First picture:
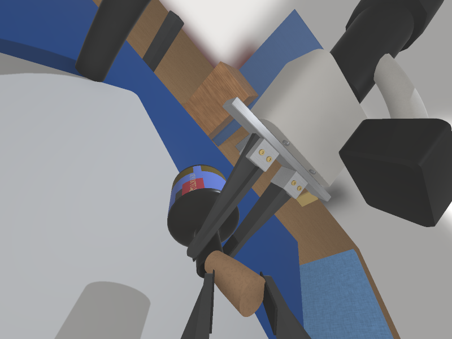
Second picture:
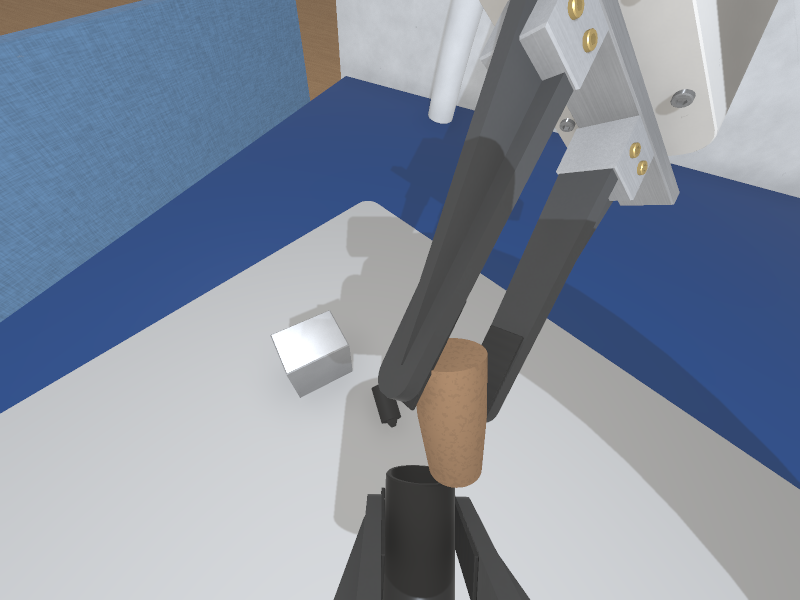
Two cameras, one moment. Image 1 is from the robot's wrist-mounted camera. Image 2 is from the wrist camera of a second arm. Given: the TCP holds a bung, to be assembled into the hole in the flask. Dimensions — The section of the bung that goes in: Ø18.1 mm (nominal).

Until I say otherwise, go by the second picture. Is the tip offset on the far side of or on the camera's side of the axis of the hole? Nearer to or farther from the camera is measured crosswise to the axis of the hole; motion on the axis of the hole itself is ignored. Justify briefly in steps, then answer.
The second picture: tip at [454, 465], hole at [420, 473]
The first picture: tip at [214, 261], hole at [211, 269]
Let g be the gap along the axis, d the offset away from the second picture's camera, and s the offset to the right in the second picture
s ≈ 10.0 mm
In the second picture it looks 2.6 mm out along the axis: 0.97 g + 0.25 d - 0.01 s = 2.6
In the first picture it looks 2.2 mm across the axis (right is positive): -0.84 d - 0.54 s = 2.2
Solving: g = 5.1 mm, d = -9.0 mm
=> Camera's side
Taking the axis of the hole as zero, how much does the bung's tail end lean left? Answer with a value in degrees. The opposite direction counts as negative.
+5
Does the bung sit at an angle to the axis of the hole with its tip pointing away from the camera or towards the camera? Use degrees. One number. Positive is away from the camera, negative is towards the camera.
+31
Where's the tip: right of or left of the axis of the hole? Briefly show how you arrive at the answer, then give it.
Tip at [454, 465], hole at [420, 473]
Gap along the axis ≈ 5.2 mm
Pushed straight in, it lands at [454, 486]
Its miss has a component of 34.7 px right
Scale that way ≈ 3.46 px/mm
Offset = 34.7 / 3.46 = 10.0 mm
=> Right
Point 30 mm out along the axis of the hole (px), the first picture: [218, 318]
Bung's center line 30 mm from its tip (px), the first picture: [247, 290]
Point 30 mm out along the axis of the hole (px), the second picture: [423, 373]
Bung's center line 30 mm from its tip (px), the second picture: [448, 369]
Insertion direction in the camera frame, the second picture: [-0.05, 0.97, -0.25]
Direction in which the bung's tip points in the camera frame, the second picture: [0.10, 0.96, 0.27]
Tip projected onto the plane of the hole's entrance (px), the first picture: [212, 255]
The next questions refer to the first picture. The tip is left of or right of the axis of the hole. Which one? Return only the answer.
Right
